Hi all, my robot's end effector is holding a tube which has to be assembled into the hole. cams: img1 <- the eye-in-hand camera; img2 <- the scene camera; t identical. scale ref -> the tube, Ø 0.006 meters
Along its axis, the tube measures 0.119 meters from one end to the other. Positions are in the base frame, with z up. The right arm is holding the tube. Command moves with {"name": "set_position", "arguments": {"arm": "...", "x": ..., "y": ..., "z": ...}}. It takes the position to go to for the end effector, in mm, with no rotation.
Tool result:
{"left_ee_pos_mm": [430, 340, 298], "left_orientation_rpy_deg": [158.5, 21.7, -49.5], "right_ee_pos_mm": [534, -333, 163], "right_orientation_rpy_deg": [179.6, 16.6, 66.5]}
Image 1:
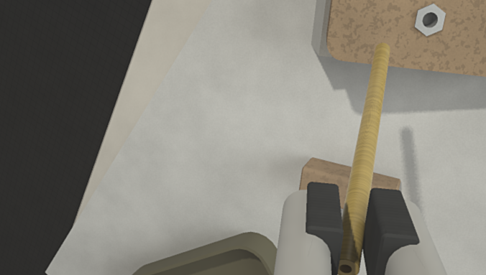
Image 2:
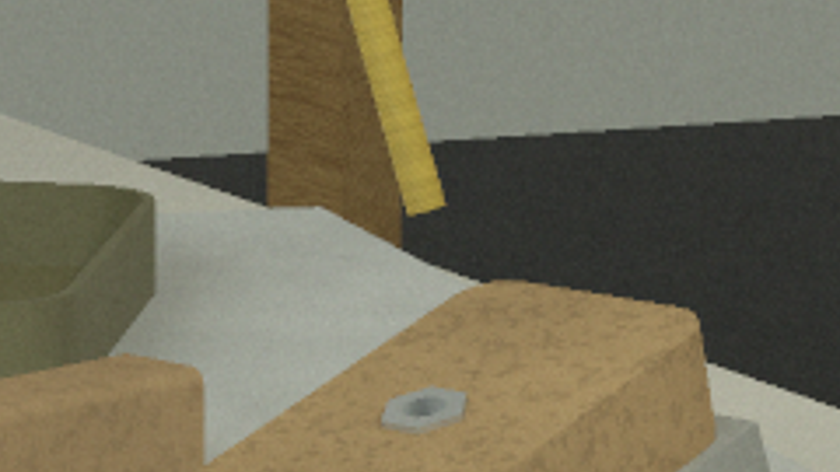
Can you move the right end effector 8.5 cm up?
{"name": "set_position", "arguments": {"arm": "right", "x": 534, "y": -333, "z": 248}}
